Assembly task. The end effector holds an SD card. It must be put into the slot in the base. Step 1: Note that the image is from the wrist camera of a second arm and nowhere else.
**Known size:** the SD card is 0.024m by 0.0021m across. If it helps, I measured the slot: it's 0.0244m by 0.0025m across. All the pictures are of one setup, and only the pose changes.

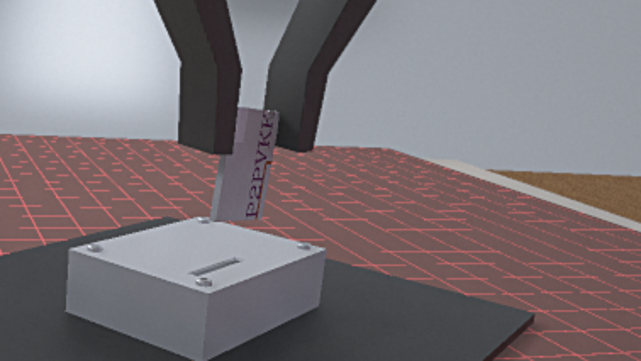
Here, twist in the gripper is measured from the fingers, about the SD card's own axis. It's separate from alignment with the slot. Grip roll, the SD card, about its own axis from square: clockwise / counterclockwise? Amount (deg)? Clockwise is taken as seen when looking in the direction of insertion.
Counterclockwise, 15.0 degrees
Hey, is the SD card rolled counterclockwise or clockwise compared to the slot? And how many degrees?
Clockwise, 2.1 degrees

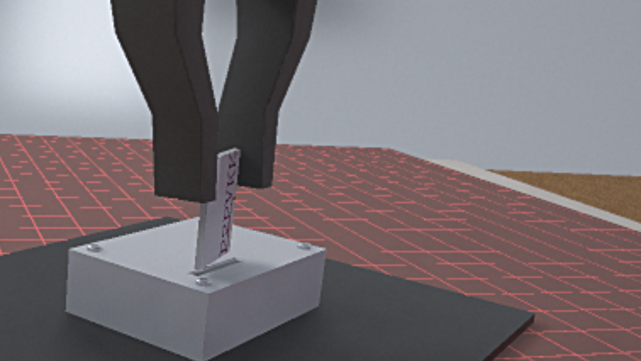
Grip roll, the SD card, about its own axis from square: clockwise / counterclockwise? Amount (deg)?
Counterclockwise, 13.4 degrees
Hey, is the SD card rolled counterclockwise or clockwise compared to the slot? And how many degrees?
Counterclockwise, 13.4 degrees

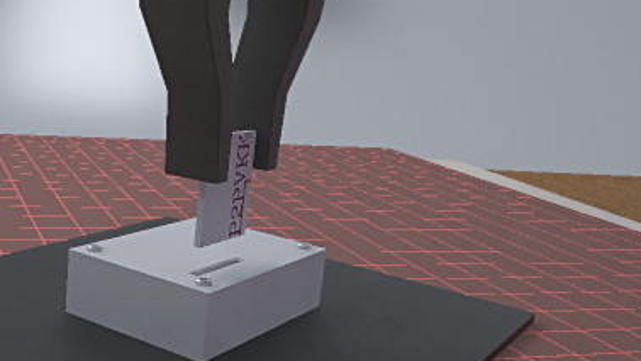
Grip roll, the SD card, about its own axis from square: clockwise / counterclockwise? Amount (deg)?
Clockwise, 4.5 degrees
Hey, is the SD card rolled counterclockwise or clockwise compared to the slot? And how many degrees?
0.0 degrees

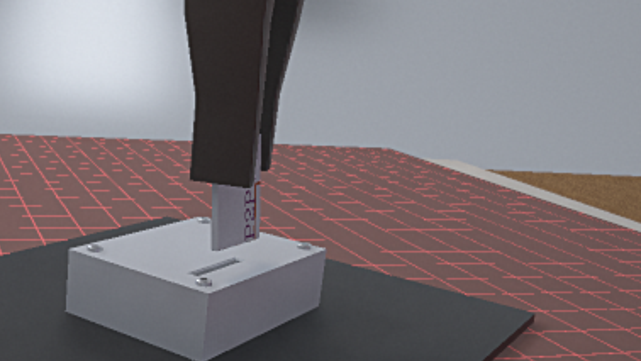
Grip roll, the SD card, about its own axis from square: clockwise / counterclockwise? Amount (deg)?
Clockwise, 19.6 degrees
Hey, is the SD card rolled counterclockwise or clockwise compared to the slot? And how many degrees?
Counterclockwise, 1.7 degrees

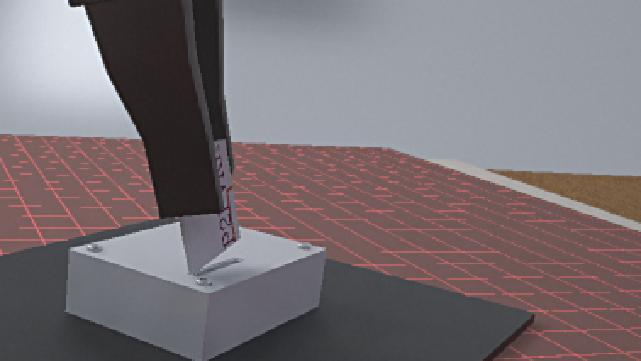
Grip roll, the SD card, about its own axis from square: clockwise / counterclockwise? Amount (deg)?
Clockwise, 27.6 degrees
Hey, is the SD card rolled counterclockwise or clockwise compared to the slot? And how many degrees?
Clockwise, 0.9 degrees

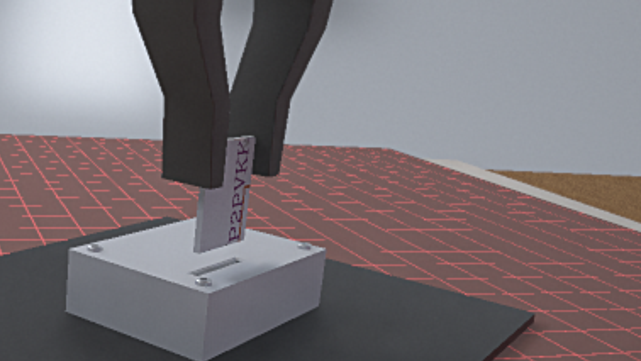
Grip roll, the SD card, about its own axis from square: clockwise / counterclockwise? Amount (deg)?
0.0 degrees
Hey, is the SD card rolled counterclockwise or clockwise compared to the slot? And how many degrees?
0.0 degrees

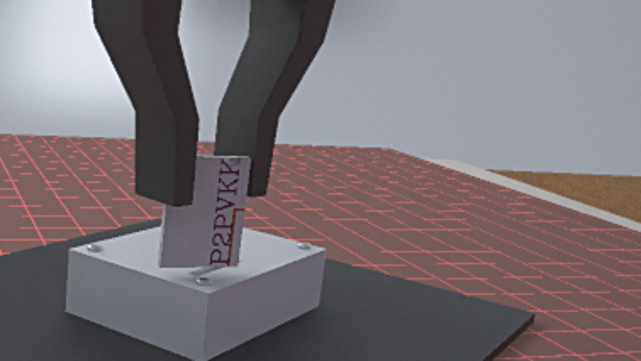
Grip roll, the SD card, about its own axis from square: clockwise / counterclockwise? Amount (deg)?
Clockwise, 21.8 degrees
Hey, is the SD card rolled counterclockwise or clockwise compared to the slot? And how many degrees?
Clockwise, 33.2 degrees

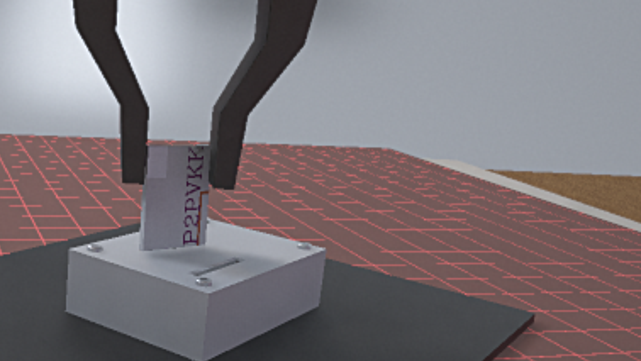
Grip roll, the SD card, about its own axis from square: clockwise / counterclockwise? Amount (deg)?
Counterclockwise, 30.8 degrees
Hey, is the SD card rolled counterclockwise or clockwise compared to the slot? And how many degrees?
Clockwise, 17.3 degrees
